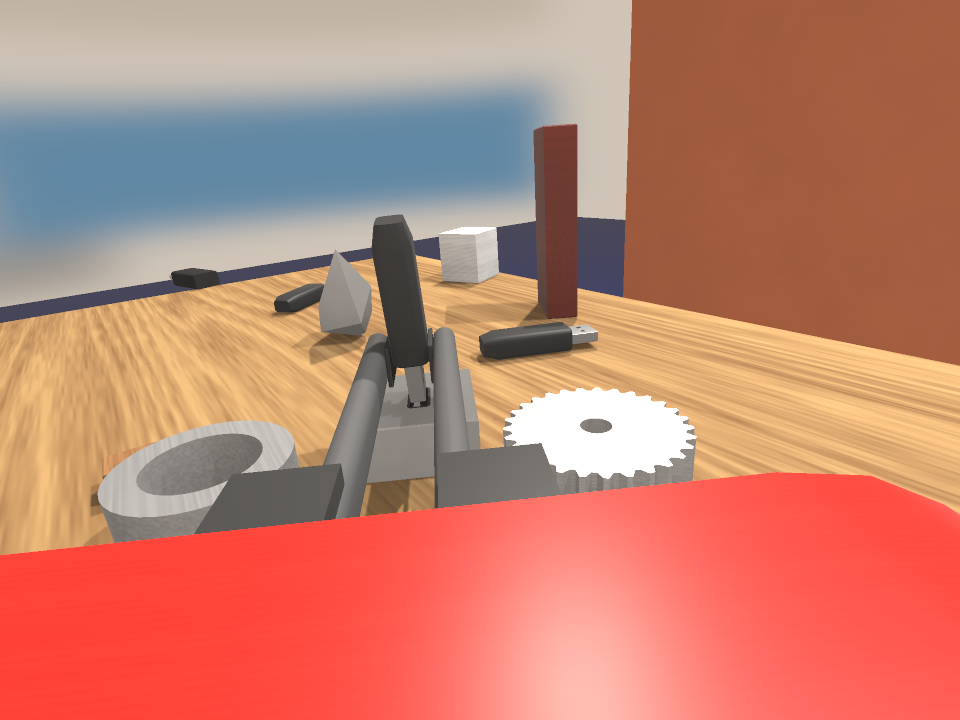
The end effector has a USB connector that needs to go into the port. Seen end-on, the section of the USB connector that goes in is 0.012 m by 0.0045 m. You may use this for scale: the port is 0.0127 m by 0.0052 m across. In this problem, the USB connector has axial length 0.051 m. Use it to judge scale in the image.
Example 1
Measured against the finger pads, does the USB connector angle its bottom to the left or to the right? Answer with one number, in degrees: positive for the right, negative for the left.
2
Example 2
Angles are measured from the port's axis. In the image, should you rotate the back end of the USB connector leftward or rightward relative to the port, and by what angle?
Rightward, 3°
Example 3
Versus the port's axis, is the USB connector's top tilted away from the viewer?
no
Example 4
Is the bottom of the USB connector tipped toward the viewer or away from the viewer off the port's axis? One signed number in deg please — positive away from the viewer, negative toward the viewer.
6
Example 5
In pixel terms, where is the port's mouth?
[419, 397]
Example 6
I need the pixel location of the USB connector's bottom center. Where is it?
[418, 392]
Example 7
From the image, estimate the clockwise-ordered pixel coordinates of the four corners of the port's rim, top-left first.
[411, 389], [427, 388], [427, 405], [409, 407]
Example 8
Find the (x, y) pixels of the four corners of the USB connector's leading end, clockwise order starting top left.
[411, 383], [425, 381], [426, 401], [410, 403]
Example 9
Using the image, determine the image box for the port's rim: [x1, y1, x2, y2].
[409, 388, 427, 407]
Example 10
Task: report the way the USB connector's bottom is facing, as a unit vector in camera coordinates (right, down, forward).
[0.10, 0.89, 0.45]
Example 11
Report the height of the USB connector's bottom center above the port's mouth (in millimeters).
1.8
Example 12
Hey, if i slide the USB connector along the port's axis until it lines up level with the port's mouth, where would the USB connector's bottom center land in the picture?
[419, 397]
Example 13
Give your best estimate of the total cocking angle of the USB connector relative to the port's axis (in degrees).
6
